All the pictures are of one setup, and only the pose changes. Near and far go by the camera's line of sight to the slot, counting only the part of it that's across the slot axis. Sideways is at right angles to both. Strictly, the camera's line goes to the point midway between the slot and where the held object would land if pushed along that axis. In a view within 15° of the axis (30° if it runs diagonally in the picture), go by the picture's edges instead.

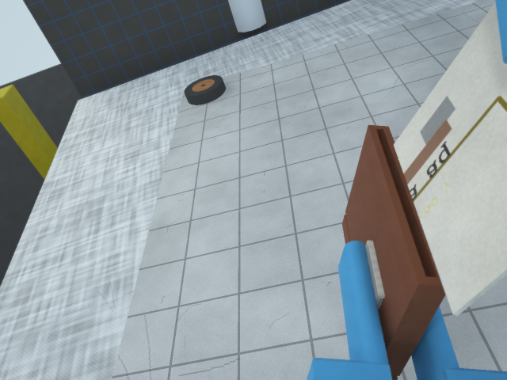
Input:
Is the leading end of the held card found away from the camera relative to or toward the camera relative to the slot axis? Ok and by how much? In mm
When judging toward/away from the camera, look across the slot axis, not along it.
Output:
Toward, 10.5 mm

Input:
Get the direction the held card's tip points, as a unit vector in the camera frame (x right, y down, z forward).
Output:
[-0.36, 0.72, 0.60]

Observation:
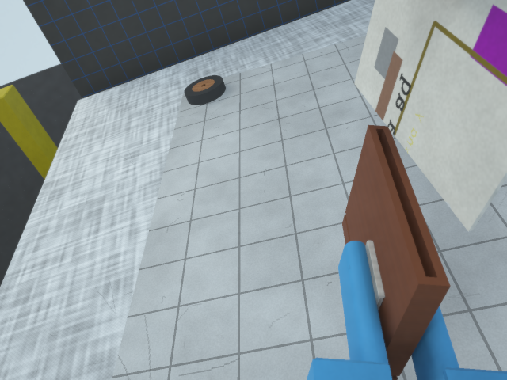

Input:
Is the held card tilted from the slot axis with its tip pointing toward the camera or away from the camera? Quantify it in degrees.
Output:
Away, 5°

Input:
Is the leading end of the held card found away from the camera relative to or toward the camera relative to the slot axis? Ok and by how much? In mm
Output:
Away, 1.9 mm

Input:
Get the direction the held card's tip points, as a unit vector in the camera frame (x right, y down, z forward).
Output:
[-0.05, 0.71, 0.71]

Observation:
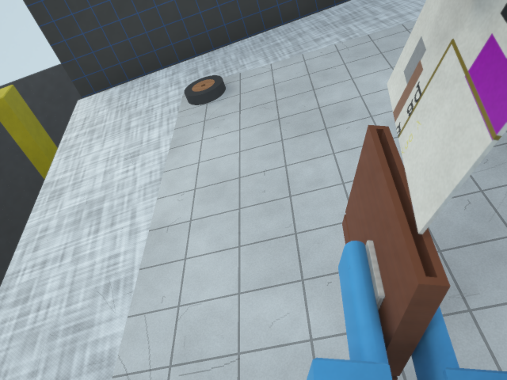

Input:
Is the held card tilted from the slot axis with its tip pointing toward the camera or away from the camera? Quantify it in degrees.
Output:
Away, 6°

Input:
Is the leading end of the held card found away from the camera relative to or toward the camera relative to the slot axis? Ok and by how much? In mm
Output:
Away, 8.0 mm

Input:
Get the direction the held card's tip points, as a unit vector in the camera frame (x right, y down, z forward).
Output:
[-0.15, 0.64, 0.75]

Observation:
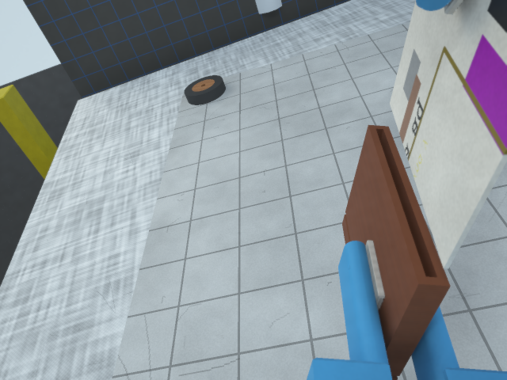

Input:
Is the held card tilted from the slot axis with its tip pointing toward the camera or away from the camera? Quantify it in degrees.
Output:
Away, 6°

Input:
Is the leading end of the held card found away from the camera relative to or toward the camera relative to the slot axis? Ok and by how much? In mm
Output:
Toward, 3.3 mm

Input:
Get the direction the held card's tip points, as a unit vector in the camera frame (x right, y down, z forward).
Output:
[0.01, 0.71, 0.70]

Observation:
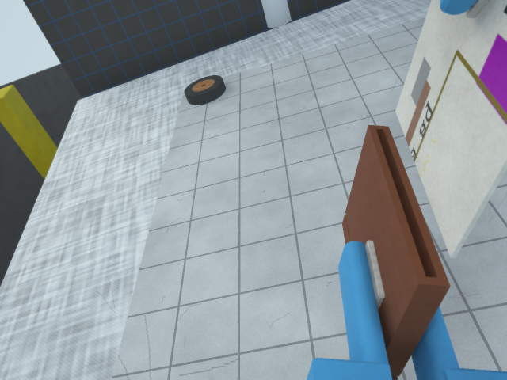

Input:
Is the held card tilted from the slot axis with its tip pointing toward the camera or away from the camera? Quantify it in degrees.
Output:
Away, 1°

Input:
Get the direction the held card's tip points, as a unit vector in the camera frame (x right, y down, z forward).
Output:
[-0.06, 0.75, 0.66]

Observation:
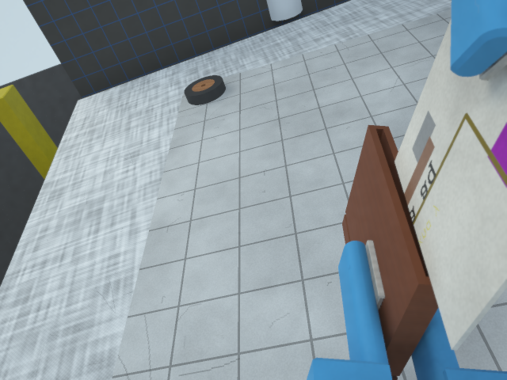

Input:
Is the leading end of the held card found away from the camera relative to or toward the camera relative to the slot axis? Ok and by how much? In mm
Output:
Toward, 14.7 mm

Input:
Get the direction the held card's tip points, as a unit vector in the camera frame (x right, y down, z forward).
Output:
[-0.11, 0.76, 0.64]

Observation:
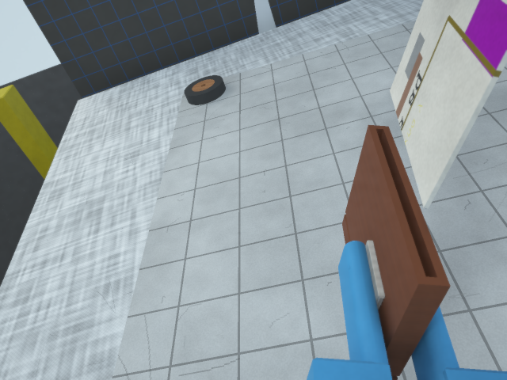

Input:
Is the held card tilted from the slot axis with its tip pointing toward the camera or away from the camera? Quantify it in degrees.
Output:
Toward, 3°

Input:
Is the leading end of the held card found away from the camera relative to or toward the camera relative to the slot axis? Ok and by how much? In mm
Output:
Away, 6.0 mm

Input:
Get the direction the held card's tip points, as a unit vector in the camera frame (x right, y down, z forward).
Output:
[-0.14, 0.77, 0.62]

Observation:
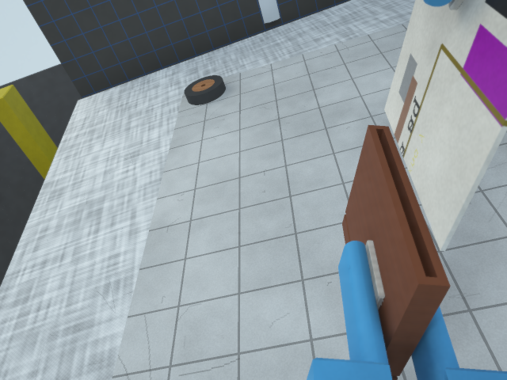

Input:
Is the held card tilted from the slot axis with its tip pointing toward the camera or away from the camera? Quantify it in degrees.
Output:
0°

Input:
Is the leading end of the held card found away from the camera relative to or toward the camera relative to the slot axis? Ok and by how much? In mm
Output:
0.0 mm

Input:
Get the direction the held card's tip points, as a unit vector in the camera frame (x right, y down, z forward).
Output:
[-0.06, 0.77, 0.64]
